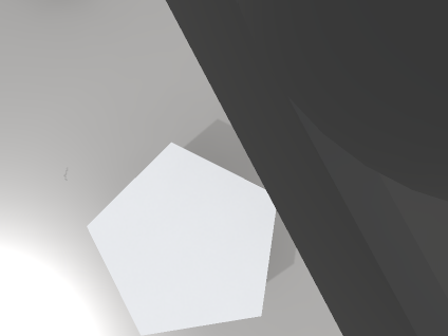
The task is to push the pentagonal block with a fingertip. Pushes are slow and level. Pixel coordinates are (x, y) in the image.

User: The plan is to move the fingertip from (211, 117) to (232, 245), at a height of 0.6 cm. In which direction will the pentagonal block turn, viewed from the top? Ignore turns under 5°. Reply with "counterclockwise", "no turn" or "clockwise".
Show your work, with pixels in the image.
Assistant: In the image, it goes mostly down.
The center of mass is at (184, 241).
The push's line passes right of the center of mass.
Pushing down, right of the center of mass, turns it clockwise.
Answer: clockwise
